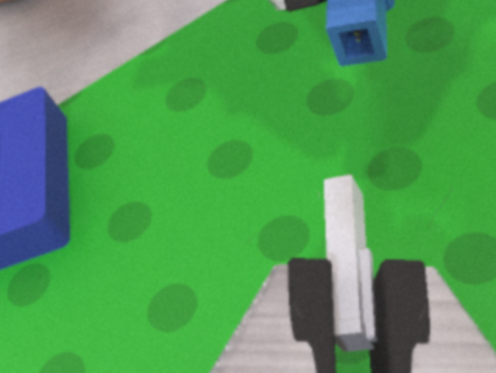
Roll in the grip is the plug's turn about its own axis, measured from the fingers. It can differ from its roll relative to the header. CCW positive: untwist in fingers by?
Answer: -23°

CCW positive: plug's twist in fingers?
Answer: +23°

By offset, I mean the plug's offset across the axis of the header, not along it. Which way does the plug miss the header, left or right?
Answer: left

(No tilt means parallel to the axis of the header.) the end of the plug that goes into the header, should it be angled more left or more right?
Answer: right

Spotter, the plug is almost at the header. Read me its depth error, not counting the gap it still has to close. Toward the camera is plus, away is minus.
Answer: -1.5 mm
